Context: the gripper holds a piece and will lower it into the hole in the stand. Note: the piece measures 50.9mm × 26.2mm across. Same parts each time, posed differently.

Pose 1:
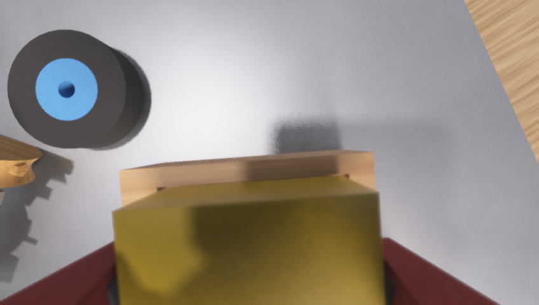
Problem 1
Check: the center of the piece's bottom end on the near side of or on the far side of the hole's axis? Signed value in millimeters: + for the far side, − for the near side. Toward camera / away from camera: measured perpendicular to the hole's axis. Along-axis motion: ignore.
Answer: -3
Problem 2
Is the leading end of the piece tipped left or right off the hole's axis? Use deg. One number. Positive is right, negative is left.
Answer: 0
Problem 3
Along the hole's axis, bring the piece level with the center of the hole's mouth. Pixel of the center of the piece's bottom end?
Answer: (257, 224)
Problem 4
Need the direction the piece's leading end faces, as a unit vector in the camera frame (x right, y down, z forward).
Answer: [0.00, -0.04, 1.00]

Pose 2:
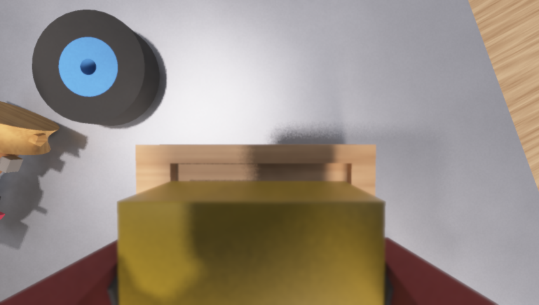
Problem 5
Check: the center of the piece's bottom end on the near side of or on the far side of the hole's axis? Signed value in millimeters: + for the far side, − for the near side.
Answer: 2
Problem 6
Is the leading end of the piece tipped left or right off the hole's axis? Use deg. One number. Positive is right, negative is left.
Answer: 0
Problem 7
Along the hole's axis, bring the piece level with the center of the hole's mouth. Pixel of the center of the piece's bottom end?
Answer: (258, 219)
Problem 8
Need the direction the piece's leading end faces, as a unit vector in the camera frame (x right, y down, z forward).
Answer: [0.00, -0.03, 1.00]

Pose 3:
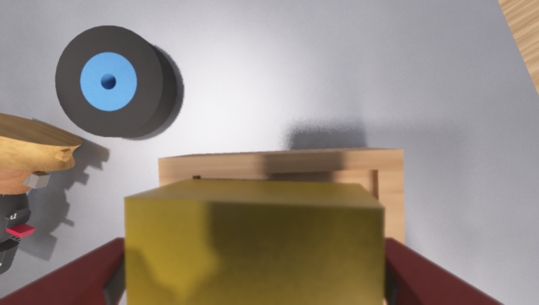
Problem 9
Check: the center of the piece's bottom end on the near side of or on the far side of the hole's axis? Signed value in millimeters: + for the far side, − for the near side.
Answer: -1
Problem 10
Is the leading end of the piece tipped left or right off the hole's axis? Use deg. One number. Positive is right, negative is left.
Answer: 7
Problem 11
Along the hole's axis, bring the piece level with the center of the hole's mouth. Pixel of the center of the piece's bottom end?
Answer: (269, 220)
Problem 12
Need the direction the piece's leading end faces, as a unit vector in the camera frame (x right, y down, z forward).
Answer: [0.17, -0.04, 0.98]

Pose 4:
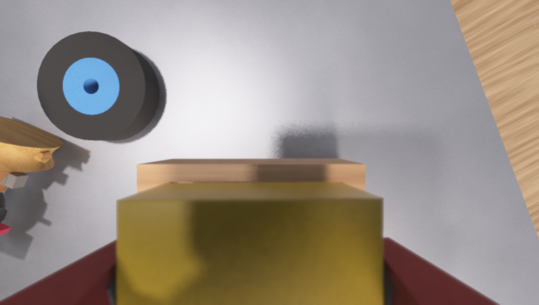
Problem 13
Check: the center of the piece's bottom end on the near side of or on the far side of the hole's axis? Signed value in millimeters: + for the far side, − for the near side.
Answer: -4
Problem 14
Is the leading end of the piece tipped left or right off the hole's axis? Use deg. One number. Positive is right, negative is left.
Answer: -2
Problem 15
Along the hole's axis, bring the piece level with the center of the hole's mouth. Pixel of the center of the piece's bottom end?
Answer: (256, 217)
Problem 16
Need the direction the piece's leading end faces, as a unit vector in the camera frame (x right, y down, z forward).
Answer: [-0.04, 0.00, 1.00]

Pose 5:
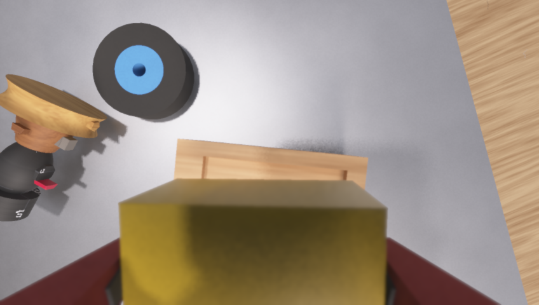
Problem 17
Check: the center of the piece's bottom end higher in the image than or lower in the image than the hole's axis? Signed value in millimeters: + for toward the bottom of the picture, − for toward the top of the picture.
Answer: 0
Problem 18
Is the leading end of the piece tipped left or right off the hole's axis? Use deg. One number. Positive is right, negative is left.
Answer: 4
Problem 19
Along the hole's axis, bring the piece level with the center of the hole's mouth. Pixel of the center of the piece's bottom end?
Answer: (264, 203)
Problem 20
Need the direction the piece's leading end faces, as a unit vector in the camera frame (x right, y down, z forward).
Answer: [0.07, -0.08, 0.99]

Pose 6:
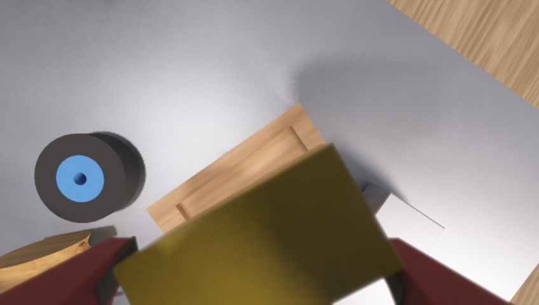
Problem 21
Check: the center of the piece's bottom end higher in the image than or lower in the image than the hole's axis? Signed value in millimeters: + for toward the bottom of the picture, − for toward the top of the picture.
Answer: 0
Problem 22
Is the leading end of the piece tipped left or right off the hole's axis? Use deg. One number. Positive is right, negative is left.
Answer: 6
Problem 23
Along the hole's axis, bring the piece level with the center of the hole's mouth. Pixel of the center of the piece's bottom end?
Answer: (266, 199)
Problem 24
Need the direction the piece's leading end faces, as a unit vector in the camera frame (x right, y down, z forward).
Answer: [0.10, -0.02, 0.99]

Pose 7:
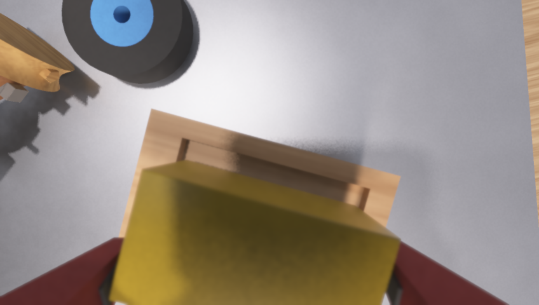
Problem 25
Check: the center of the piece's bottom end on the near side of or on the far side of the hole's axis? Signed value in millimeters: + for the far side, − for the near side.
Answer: 3
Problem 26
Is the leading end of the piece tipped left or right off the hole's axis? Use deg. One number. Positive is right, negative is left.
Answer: 0
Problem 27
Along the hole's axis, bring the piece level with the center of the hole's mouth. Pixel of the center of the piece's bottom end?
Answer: (259, 224)
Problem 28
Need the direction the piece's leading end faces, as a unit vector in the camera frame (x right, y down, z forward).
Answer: [0.00, -0.04, 1.00]

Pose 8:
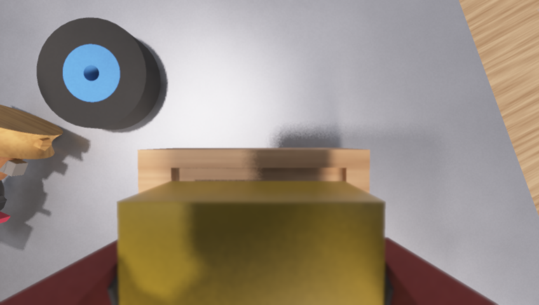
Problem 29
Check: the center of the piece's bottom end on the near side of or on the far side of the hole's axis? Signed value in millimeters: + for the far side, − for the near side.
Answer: 0
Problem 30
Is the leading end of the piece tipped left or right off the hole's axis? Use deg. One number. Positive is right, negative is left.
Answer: 0
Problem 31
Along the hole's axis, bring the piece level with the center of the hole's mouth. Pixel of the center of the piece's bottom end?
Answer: (258, 216)
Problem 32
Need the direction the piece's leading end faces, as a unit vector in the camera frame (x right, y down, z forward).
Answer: [0.00, -0.04, 1.00]
